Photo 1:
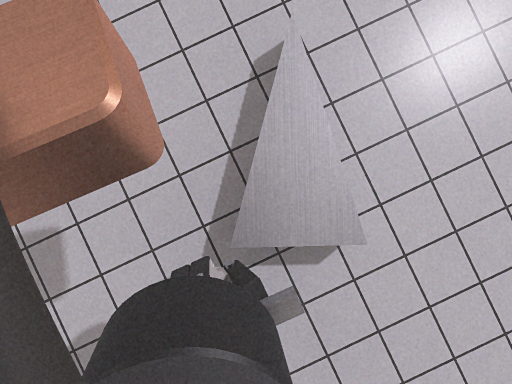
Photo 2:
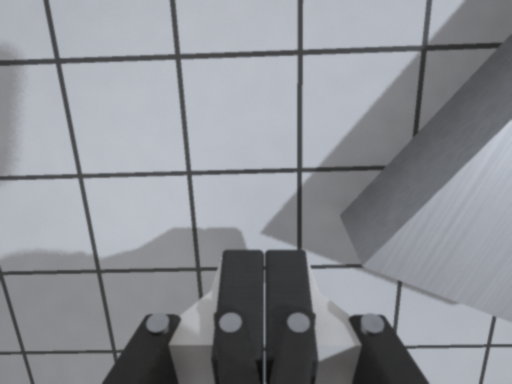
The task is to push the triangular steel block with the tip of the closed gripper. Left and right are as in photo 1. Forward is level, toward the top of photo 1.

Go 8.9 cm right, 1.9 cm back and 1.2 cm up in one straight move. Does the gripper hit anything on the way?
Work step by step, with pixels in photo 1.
Path of the gripper's tip: (197, 278) to (376, 324)
Height above the table: 1.9 cm to 3.0 cm
Nothing is in the way.
Answer: No
